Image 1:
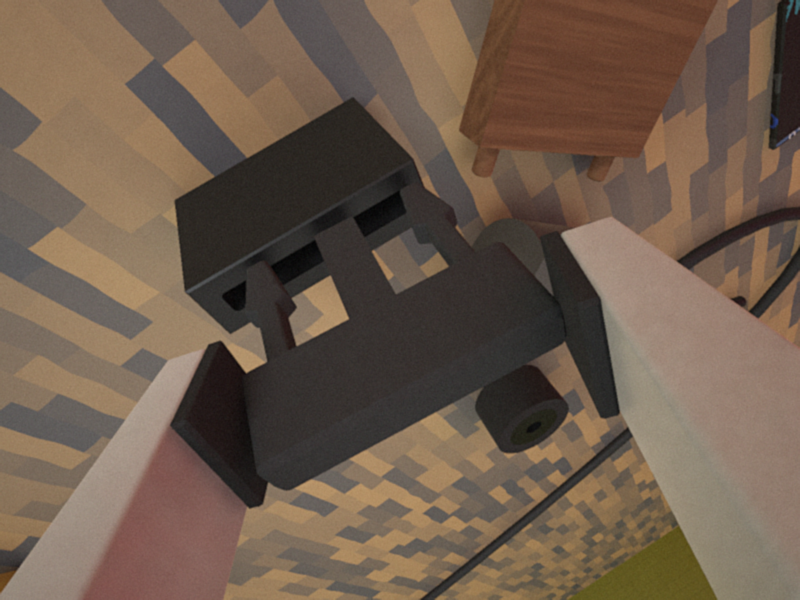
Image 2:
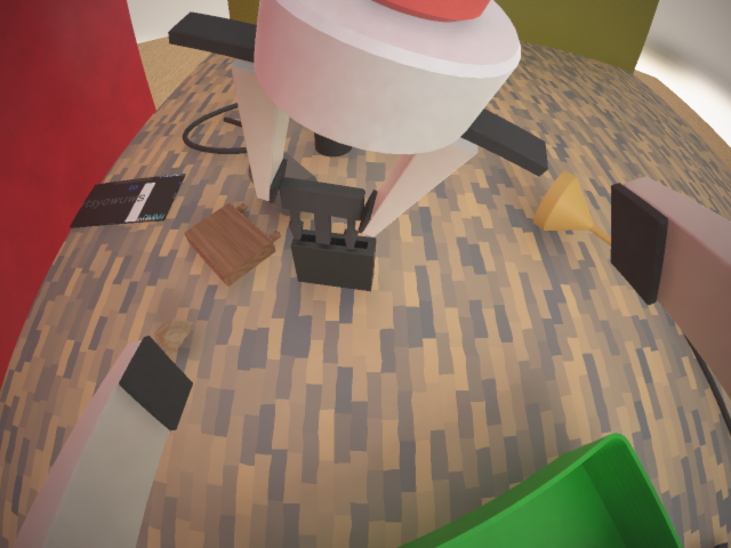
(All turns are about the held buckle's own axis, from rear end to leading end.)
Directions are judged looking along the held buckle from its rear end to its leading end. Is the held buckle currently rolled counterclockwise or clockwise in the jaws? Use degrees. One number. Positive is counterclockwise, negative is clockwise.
-2.0

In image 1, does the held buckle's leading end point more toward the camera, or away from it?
away
